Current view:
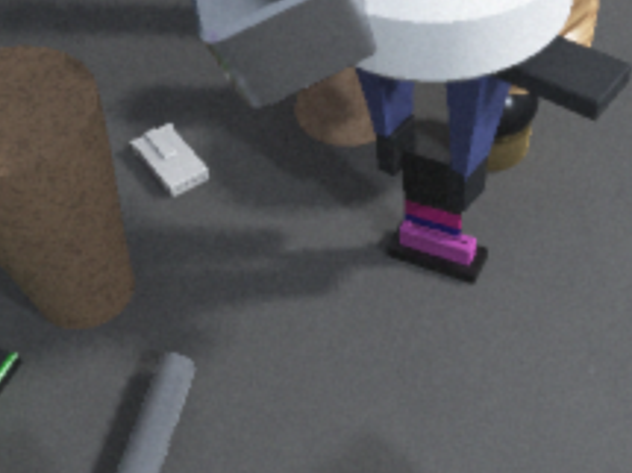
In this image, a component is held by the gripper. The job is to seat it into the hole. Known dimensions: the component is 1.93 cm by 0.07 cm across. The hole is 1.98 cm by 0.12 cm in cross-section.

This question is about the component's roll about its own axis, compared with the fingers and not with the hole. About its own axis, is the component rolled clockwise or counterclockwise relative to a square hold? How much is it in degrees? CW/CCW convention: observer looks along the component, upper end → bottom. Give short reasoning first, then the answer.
Across its bottom, its midline runs from (404, 220) to (459, 236)
Square in the fingers, that would run from (408, 215) to (456, 241)
So it's rolled about 13° counterclockwise
Answer: 13° counterclockwise
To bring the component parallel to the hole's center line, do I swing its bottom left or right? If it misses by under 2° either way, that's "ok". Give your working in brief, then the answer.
Bottom at (432, 228)
30 mm back along its center line: (433, 161)
If it were straight, that would be at (433, 161)
The difference has a component of 0.0 px right
At about 3.39 px/mm, that's 0.0 / 3.39 = 0.0 mm
Its upper end leans asin(0.0 / 30) = 0° that way
Answer: ok
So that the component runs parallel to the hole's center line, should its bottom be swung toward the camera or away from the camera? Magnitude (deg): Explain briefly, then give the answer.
Bottom at (432, 228)
30 mm back along its center line: (433, 161)
If it were straight, that would be at (433, 161)
The difference has a component of 0.0 px away from the camera
At about 2.41 px/mm, that's 0.0 / 2.41 = 0.0 mm
Its upper end leans asin(0.0 / 30) = 0° that way
Answer: 0°
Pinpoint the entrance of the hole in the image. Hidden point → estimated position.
(437, 233)
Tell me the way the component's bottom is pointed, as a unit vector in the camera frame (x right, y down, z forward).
[0.02, 0.60, 0.80]
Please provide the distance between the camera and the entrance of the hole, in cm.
29.4 cm
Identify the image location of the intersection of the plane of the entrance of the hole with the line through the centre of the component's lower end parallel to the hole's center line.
(432, 230)
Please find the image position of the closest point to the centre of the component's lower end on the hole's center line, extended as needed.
(437, 231)
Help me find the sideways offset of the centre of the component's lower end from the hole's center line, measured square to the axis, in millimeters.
2.0
